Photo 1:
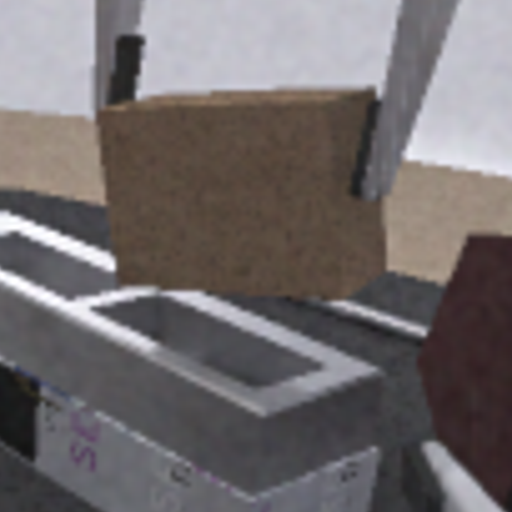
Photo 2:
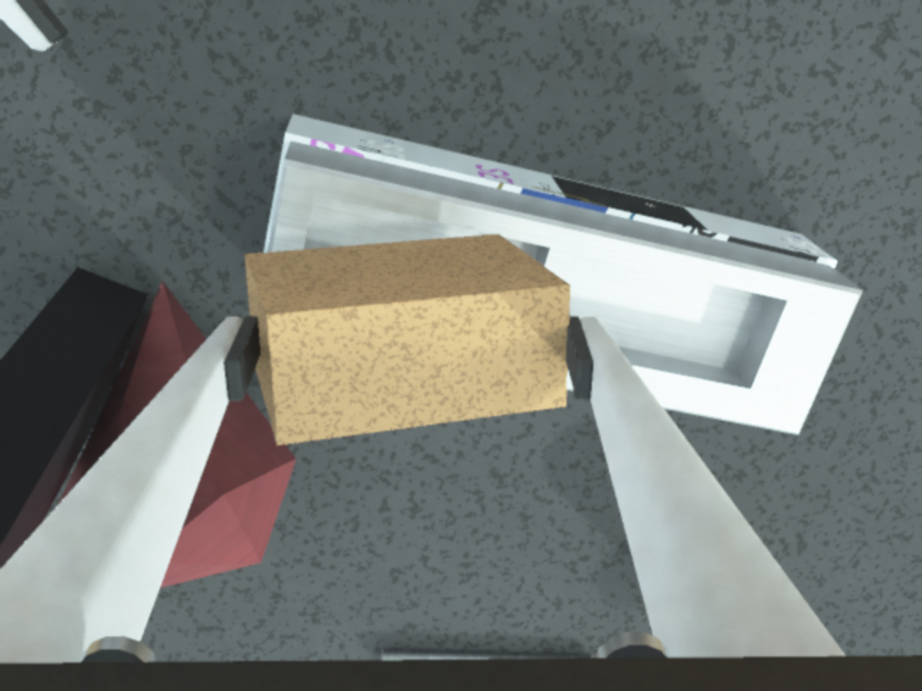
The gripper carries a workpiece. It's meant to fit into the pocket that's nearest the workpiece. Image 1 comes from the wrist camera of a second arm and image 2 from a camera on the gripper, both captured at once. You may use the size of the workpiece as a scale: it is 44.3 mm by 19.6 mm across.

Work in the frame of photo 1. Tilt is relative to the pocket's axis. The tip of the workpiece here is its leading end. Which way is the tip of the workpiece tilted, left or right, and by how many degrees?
Right, 12 degrees
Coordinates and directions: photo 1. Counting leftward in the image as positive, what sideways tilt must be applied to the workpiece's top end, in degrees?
-12°
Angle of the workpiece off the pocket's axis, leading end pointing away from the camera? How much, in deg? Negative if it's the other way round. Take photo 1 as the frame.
-2
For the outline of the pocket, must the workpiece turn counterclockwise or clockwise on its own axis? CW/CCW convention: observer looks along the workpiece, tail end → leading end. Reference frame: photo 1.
clockwise
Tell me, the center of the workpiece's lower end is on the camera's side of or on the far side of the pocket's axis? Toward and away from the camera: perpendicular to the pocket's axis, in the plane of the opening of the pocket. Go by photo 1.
camera's side
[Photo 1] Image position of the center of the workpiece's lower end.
[251, 278]
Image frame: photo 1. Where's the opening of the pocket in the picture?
[203, 336]
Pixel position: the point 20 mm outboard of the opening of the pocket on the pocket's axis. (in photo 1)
[215, 233]
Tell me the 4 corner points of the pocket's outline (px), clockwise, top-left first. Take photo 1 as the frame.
[83, 308], [160, 292], [331, 367], [255, 390]
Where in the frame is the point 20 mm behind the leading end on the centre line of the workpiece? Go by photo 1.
[240, 168]
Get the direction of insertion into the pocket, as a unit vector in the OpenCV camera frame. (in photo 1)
[-0.10, 0.88, 0.46]
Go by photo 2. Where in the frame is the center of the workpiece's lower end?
[378, 297]
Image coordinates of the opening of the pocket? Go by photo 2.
[422, 272]
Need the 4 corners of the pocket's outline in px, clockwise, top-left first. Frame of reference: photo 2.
[314, 194], [550, 247], [521, 343], [293, 297]
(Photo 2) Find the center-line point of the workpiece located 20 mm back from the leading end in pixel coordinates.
[405, 335]
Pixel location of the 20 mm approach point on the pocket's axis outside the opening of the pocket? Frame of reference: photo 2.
[428, 312]
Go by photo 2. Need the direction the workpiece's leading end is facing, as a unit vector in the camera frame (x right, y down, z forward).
[-0.29, -0.34, 0.89]
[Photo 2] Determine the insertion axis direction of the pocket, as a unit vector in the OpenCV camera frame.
[-0.09, -0.41, 0.91]
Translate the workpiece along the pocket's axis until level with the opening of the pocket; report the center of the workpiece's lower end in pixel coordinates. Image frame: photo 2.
[377, 271]
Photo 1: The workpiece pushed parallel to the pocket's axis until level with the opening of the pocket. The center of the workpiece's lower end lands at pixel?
[241, 349]
